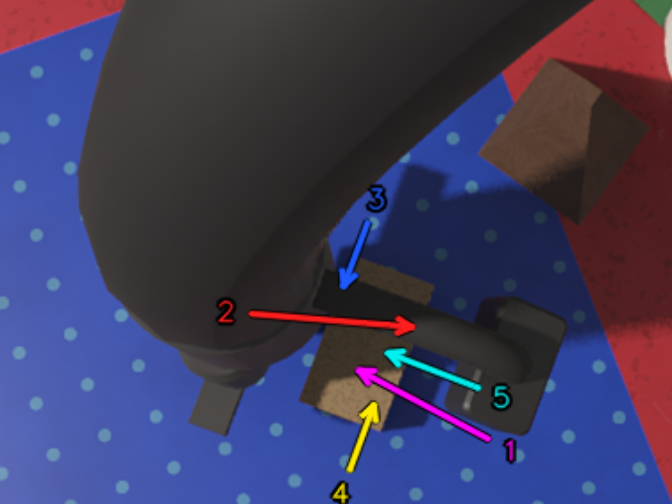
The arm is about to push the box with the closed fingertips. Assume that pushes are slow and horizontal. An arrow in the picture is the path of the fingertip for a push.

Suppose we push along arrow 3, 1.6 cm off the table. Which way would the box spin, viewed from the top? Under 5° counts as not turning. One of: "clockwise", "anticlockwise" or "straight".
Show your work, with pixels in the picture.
The push goes from (367, 222) to (343, 286).
In the picture, it goes mostly down.
The center of mass is at (367, 344).
The push's line passes left of the center of mass.
Pushing down, left of the center of mass, turns it counterclockwise.
Answer: anticlockwise
